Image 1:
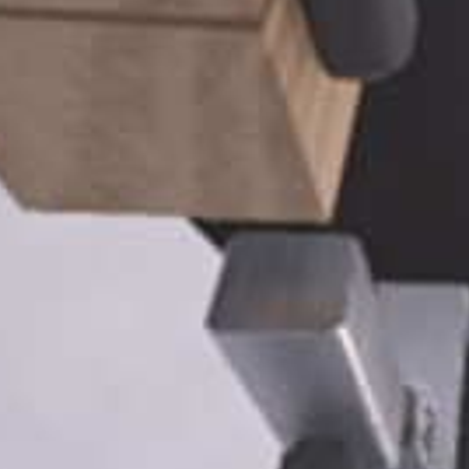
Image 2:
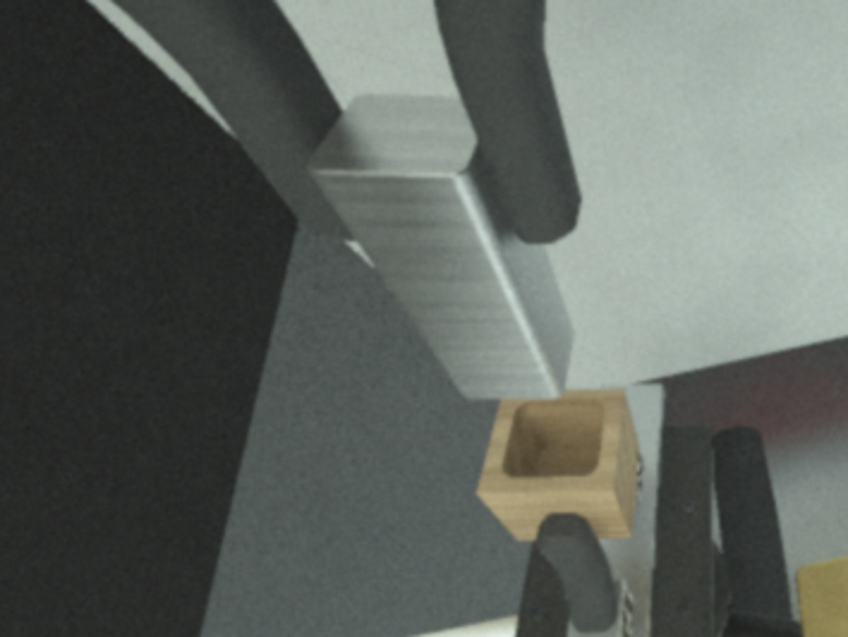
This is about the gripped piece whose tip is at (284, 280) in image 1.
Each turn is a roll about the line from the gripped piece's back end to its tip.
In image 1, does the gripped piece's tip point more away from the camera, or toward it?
toward
